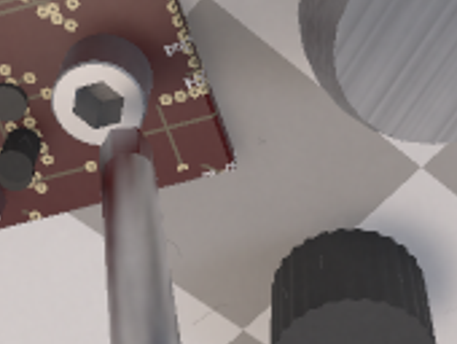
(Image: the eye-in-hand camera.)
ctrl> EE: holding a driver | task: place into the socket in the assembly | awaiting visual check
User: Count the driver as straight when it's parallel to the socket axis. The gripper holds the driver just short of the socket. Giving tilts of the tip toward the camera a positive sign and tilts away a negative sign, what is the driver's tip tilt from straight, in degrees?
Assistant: -6°
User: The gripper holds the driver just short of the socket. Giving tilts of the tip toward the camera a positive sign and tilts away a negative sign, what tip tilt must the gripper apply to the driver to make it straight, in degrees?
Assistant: +6°
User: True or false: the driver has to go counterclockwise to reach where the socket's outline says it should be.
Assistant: True.
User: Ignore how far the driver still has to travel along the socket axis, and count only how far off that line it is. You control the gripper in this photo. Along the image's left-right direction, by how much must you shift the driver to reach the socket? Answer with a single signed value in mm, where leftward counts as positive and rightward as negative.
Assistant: +5.6 mm
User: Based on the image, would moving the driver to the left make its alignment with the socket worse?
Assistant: No
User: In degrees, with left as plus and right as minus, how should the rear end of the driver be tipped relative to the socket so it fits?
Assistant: +8°
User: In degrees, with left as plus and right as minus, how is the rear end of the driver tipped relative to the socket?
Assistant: -8°
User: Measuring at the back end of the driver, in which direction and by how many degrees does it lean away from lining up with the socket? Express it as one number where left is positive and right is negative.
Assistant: -8°
